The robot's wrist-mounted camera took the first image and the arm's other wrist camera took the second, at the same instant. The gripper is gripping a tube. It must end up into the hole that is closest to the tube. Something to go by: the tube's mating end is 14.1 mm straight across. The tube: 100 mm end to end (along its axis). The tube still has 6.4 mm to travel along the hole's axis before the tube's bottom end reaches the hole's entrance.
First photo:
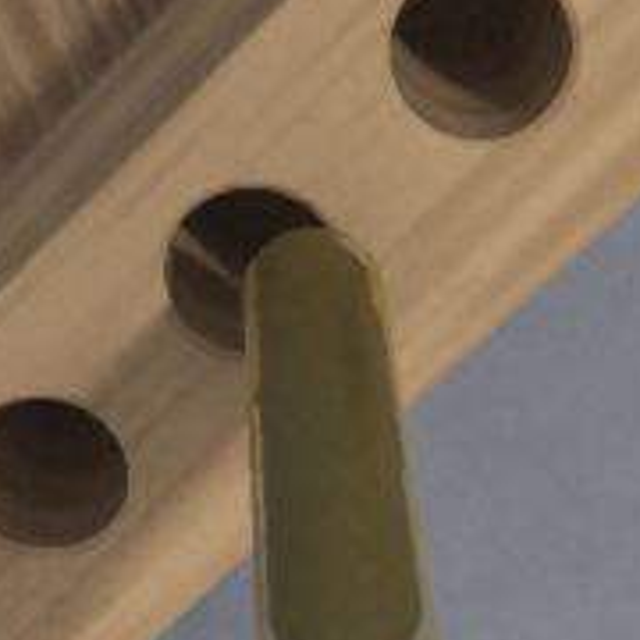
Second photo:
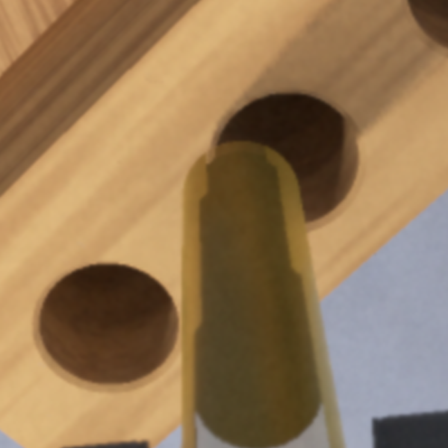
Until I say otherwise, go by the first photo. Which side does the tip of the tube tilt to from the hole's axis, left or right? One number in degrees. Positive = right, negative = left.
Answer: 0
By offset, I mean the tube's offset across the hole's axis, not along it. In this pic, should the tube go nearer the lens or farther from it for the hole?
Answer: Farther
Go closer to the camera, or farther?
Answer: Farther.
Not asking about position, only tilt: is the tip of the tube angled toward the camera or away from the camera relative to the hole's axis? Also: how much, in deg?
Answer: Toward, 6 degrees
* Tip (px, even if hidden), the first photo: x=313, y=287
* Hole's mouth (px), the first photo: x=252, y=275
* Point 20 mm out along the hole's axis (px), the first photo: x=254, y=353
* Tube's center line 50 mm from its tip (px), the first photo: x=342, y=575
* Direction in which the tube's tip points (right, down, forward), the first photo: [-0.10, -0.59, 0.80]
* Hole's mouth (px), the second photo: x=287, y=163
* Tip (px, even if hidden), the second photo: x=240, y=194
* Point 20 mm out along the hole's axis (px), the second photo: x=298, y=234
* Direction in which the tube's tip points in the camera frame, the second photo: [-0.08, -0.43, 0.90]
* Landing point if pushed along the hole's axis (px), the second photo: x=238, y=172
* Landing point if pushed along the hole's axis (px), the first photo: x=311, y=264
